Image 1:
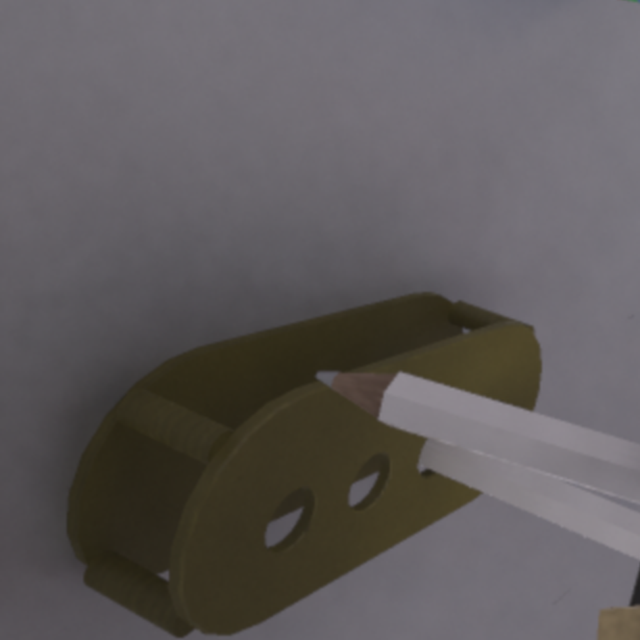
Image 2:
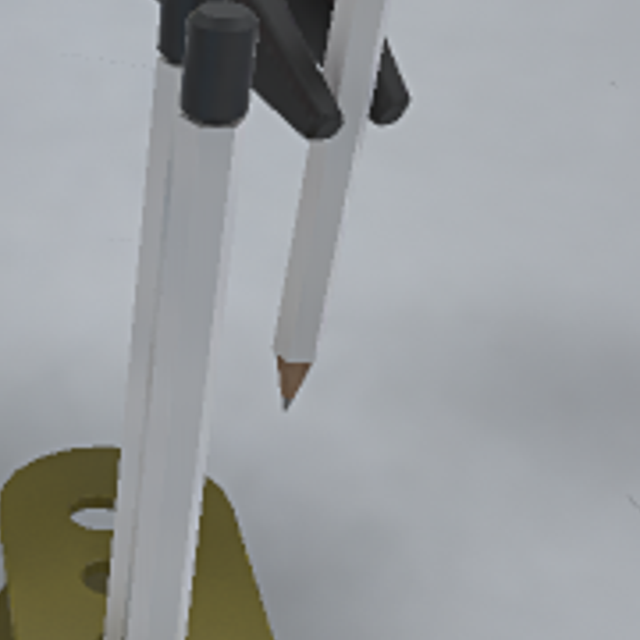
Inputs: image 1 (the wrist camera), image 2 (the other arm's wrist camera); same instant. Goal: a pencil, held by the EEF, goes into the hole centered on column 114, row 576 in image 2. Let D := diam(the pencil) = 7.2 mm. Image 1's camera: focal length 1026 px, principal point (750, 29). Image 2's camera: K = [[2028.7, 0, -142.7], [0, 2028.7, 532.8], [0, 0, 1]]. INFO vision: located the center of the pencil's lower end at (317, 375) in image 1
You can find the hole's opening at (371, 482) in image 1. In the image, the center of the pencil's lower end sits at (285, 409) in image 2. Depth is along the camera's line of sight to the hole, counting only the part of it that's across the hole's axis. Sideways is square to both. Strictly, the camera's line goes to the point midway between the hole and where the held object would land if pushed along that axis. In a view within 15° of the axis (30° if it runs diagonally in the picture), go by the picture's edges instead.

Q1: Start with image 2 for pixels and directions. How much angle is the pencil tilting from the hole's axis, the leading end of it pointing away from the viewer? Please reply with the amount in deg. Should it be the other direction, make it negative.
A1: 10

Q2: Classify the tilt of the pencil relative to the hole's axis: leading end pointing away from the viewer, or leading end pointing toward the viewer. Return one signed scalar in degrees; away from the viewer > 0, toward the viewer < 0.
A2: 10

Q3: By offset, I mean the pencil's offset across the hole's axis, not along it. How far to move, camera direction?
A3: 34.5 mm toward the camera.

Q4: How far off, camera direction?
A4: 34.5 mm too far from the camera.

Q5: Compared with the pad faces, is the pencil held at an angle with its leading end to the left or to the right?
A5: Right

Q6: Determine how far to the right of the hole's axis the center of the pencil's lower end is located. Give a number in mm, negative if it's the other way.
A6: 21.3
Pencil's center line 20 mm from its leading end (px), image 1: (453, 416)
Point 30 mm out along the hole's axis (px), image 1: (524, 551)
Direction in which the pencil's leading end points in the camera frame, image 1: [-0.96, -0.20, 0.19]
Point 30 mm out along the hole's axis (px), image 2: (132, 389)
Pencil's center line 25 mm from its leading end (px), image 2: (311, 273)
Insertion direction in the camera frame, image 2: [-0.01, 0.83, 0.55]
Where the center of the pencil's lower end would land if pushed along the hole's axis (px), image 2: (277, 466)
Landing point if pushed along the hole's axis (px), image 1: (262, 352)

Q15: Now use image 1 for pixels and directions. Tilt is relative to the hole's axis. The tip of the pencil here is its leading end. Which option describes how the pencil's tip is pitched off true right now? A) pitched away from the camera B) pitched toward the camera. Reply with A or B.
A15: B

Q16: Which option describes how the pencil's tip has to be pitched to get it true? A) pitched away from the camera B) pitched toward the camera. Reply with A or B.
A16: A
